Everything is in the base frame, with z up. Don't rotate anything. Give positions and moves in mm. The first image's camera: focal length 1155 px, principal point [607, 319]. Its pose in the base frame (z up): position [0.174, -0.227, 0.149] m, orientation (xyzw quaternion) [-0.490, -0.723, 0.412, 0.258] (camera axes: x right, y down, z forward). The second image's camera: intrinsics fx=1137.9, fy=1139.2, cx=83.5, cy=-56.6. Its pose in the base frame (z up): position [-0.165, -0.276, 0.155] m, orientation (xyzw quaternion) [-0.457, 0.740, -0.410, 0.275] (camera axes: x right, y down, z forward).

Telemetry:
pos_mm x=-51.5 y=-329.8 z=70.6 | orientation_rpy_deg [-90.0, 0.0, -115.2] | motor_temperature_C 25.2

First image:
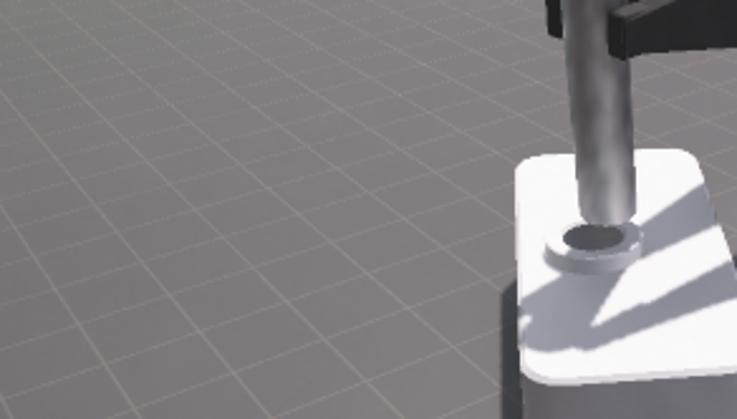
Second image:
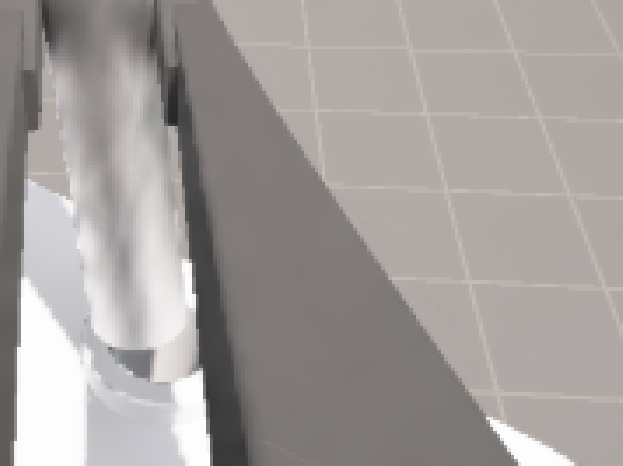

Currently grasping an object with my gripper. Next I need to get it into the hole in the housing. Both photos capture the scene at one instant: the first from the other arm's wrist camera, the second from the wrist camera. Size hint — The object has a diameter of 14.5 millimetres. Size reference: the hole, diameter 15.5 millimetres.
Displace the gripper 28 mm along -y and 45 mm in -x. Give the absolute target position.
x=-96.5 y=-357.8 z=70.6
